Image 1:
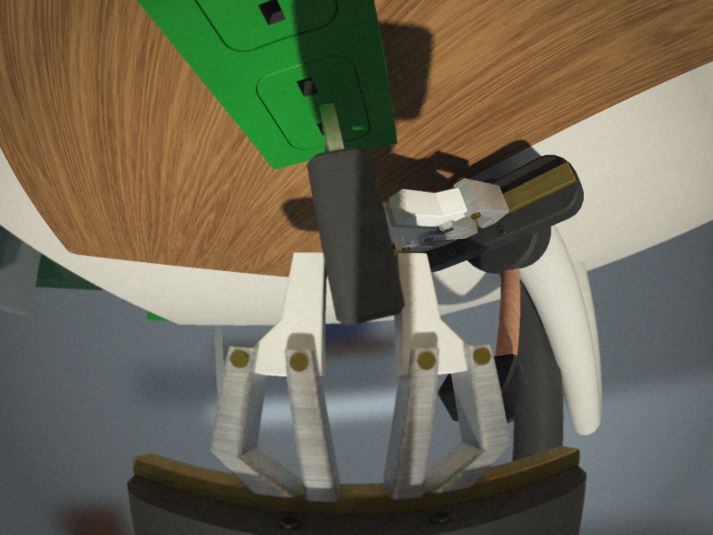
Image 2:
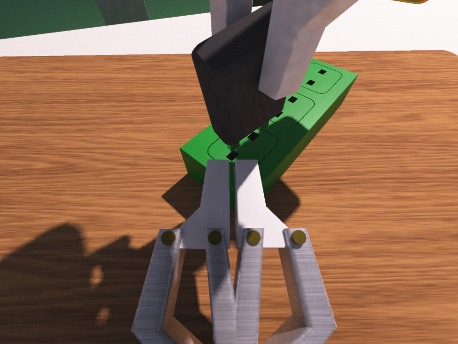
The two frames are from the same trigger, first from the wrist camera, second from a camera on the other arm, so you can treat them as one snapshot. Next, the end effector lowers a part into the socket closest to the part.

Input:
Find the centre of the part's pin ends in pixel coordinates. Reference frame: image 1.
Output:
(327, 127)

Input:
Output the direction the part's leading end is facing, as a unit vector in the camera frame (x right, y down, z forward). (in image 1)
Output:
[-0.20, -0.98, 0.07]

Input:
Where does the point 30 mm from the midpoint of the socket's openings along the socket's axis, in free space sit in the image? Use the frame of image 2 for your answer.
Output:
(246, 108)

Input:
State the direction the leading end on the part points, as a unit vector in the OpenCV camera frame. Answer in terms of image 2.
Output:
[0.09, 0.36, 0.93]

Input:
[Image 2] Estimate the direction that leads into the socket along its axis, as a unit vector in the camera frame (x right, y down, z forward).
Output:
[0.01, 0.55, 0.83]

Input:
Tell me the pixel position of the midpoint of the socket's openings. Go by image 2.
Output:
(243, 145)

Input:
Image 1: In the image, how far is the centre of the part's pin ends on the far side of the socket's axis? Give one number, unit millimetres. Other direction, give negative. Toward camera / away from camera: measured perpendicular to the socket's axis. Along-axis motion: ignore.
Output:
-0.4

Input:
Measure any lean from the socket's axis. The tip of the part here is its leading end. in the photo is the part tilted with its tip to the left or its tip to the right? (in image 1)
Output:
left

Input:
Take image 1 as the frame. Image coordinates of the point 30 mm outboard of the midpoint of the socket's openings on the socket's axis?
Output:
(318, 174)

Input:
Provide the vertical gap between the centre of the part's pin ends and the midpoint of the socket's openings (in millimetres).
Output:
10.6

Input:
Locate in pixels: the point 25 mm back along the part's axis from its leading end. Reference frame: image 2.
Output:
(248, 110)

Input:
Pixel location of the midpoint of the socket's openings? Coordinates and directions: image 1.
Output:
(317, 109)

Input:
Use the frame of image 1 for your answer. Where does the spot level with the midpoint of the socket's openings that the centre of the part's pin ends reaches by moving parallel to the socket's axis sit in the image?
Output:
(327, 108)

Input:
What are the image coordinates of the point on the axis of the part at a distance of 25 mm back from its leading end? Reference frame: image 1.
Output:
(341, 194)

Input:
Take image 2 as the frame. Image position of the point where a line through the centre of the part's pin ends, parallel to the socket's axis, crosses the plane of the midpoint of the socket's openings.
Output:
(246, 148)

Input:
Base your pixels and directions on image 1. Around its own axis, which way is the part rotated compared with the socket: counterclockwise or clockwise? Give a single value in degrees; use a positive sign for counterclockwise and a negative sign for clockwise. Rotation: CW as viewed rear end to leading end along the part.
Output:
-14

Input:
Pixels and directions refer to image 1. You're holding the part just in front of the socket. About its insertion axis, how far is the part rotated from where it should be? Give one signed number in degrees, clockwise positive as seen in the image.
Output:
+14°

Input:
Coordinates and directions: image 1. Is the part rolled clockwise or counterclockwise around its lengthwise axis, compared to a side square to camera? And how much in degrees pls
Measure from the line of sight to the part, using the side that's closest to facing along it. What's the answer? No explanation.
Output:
5° clockwise

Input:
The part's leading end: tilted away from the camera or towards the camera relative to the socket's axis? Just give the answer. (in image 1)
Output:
towards

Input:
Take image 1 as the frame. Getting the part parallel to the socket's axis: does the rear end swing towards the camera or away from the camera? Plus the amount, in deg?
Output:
11° towards

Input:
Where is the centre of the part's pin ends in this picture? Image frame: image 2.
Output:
(248, 137)
